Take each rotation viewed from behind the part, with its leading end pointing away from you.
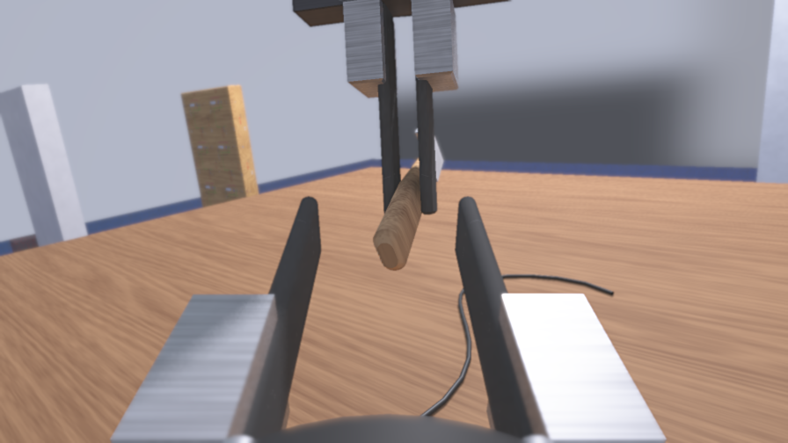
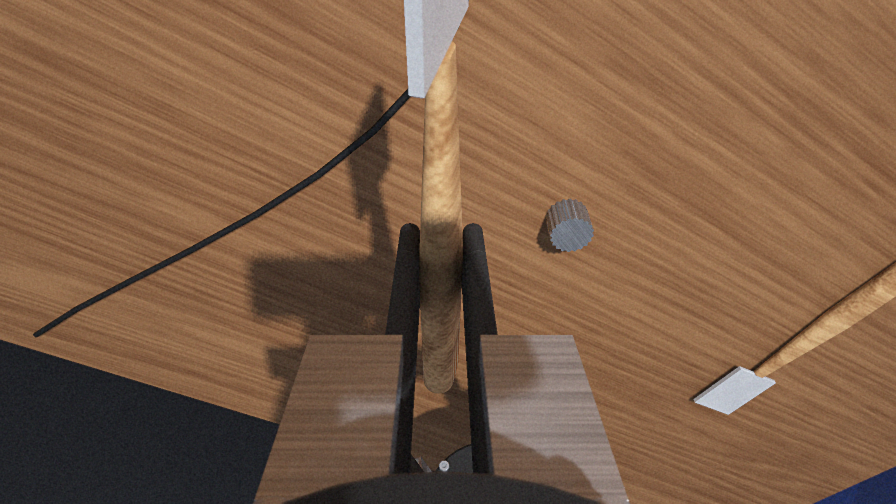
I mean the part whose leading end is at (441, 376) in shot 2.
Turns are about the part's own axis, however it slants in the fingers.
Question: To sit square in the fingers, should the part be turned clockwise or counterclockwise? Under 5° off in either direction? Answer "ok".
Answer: Counterclockwise

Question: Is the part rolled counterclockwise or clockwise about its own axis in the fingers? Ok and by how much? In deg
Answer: Clockwise, 15°

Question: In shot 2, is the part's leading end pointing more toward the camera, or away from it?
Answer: Away
